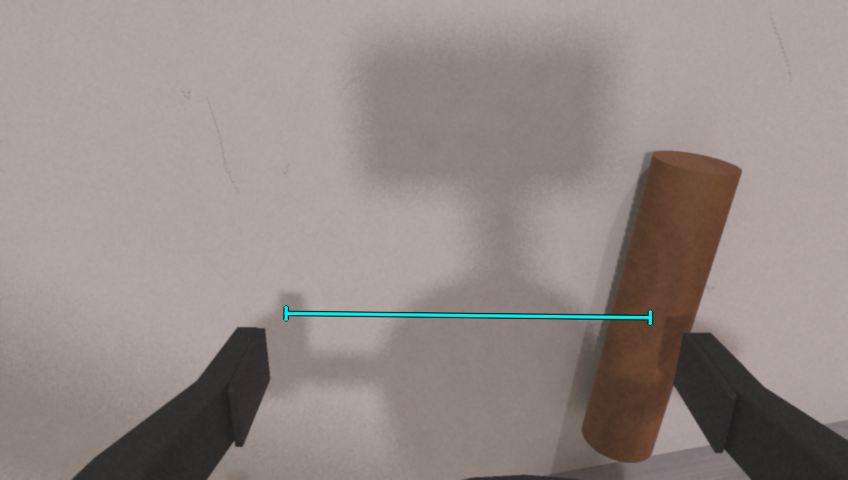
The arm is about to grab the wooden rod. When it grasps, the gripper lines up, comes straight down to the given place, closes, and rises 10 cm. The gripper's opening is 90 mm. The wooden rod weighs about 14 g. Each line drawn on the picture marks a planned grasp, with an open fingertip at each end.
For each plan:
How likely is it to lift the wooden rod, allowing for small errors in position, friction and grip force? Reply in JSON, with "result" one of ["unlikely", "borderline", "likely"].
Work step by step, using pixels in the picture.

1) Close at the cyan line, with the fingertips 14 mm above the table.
Open fingertips: [286, 313] and [650, 317]
Way in: a finger hits the wooden rod at [674, 304].
Answer: {"result": "unlikely"}
